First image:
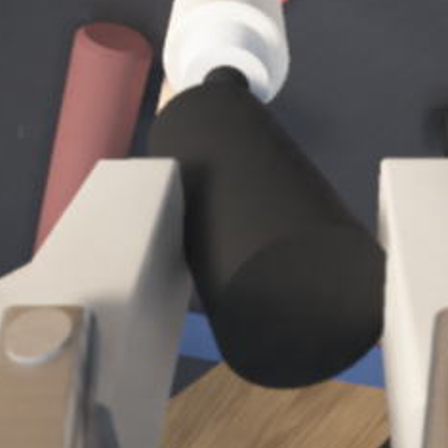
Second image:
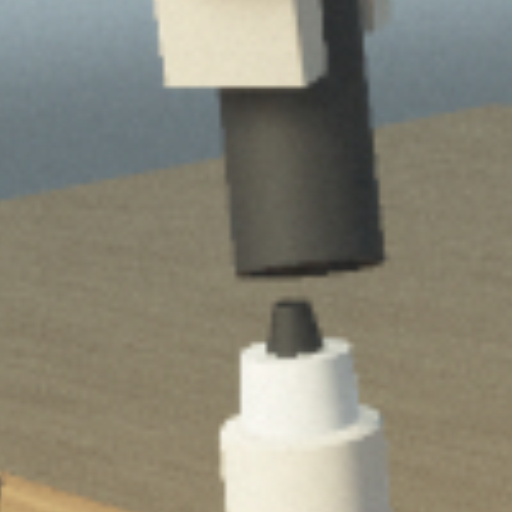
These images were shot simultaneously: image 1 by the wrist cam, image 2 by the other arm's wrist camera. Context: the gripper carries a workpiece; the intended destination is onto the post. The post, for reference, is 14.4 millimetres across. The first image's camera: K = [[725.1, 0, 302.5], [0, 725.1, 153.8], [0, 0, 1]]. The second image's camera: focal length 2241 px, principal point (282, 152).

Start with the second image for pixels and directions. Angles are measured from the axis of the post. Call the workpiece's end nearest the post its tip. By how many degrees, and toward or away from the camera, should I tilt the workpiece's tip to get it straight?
16 degrees, away from the camera.
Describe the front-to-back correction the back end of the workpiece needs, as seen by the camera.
Leaning toward the camera
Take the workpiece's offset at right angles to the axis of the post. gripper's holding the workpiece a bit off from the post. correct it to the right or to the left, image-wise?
to the left
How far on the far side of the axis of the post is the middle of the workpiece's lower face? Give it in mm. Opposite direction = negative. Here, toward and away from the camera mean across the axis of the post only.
-3.0
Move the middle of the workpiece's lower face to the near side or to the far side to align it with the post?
Far side
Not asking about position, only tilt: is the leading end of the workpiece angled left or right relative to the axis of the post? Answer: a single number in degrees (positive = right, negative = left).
1
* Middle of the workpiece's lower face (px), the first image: (212, 141)
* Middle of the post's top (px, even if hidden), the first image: (225, 105)
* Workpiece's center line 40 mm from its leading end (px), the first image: (309, 309)
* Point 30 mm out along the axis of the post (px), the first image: (220, 236)
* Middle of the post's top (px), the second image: (291, 302)
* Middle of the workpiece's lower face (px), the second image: (310, 270)
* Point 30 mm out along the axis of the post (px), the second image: (271, 51)
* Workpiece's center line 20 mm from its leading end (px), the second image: (294, 103)
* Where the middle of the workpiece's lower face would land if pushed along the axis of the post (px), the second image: (313, 305)
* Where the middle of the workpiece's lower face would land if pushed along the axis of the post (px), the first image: (213, 126)
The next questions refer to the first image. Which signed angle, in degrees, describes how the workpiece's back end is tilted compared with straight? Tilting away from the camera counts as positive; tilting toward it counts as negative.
-8°
